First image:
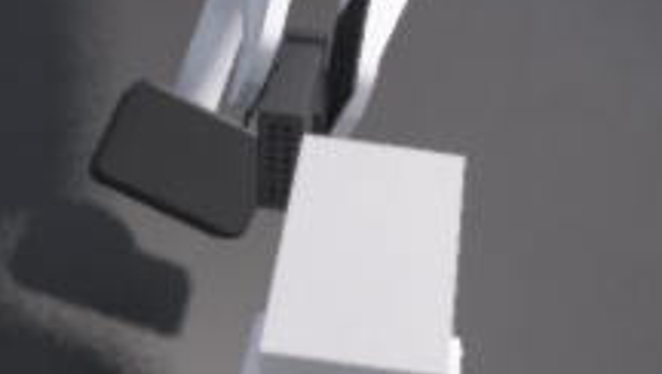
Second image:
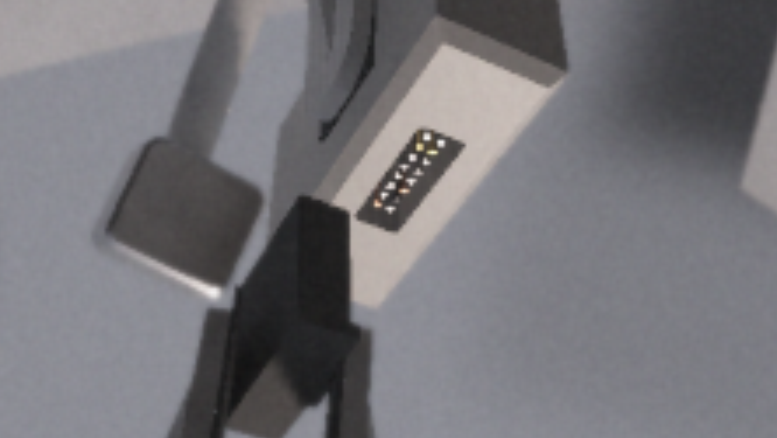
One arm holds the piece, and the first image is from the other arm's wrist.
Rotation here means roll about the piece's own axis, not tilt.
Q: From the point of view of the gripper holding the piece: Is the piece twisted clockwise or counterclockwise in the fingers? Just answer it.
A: clockwise
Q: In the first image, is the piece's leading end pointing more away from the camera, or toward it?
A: toward
